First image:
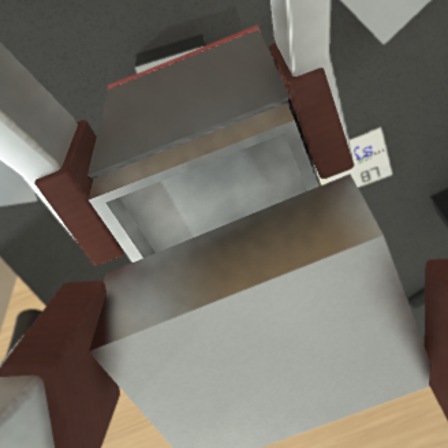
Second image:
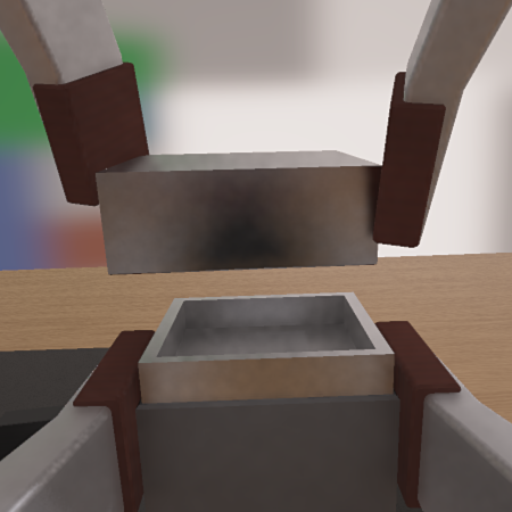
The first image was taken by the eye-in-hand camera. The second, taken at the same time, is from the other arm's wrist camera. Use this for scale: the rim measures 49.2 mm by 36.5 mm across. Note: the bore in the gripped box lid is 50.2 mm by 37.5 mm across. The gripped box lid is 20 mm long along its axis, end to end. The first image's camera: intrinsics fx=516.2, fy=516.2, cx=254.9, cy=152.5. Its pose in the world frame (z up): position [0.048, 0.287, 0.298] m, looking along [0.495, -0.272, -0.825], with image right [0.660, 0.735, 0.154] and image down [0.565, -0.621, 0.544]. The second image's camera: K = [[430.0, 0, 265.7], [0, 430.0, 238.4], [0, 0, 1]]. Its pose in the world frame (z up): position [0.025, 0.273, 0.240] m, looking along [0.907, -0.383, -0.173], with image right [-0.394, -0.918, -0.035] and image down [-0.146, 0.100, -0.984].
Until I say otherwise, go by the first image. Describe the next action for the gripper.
Swing the gripped box lid's back end 4 degrees further from the camera, pivoting on its leading end. Twist it 2 degrees clockwise, as seen from its back end. Shift the gripped box lid 6.8 mm to the left and 8.8 mm nearer to the camera. Then guide it straight on.
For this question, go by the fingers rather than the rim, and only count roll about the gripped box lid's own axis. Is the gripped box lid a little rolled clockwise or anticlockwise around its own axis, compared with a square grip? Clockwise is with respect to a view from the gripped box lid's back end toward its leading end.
Anticlockwise
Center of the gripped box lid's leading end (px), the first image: (263, 292)
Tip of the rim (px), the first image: (220, 219)
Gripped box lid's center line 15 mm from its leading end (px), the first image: (272, 346)
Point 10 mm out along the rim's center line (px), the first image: (224, 247)
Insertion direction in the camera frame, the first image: [-0.14, -0.52, 0.84]
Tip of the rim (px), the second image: (265, 321)
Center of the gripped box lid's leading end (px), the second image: (243, 242)
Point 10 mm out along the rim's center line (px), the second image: (263, 280)
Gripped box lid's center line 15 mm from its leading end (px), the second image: (241, 181)
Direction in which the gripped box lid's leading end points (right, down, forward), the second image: [0.02, 0.96, 0.27]
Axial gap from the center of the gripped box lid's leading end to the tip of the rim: 16.9 mm
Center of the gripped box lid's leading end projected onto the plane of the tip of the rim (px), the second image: (246, 306)
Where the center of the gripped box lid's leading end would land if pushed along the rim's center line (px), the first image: (253, 241)
